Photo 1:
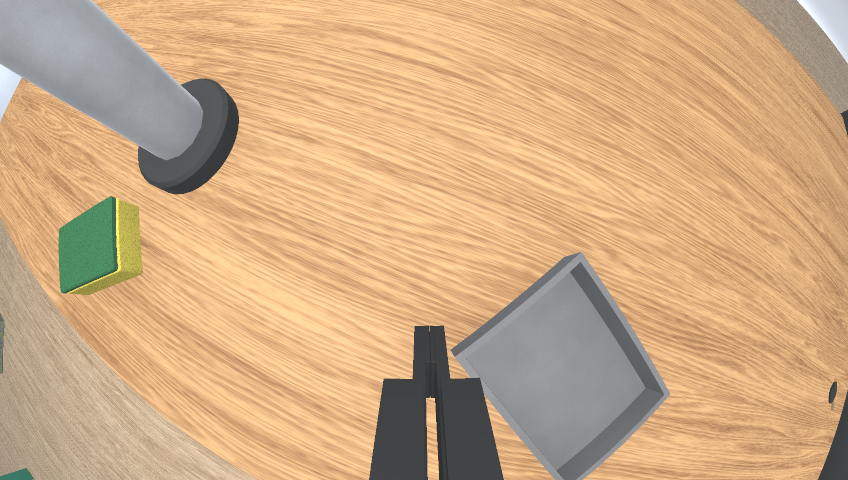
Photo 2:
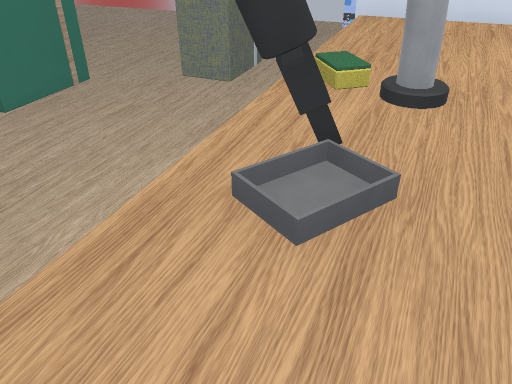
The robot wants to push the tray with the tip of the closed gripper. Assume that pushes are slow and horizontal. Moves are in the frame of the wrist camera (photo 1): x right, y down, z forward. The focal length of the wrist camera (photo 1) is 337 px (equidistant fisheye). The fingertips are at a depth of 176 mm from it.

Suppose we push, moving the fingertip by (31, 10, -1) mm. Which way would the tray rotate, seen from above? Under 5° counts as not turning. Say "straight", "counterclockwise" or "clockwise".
straight
